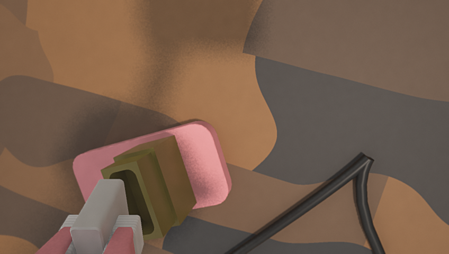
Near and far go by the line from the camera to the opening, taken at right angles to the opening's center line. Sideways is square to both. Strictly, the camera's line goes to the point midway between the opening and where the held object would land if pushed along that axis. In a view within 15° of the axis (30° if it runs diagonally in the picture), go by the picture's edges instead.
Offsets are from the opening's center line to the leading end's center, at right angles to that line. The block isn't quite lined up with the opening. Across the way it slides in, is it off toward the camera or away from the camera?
toward
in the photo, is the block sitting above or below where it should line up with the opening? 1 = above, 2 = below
1
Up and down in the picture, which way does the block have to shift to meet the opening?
Down
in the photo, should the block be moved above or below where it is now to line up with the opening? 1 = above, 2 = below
2
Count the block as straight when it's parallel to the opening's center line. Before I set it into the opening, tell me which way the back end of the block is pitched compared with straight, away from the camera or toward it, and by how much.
Toward the camera by 2°
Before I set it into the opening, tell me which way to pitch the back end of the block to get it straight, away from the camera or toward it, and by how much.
Away from the camera by 2°
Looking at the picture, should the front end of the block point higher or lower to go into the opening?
lower
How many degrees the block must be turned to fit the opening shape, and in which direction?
20° counterclockwise
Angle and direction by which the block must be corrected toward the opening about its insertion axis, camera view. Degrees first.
20° counterclockwise
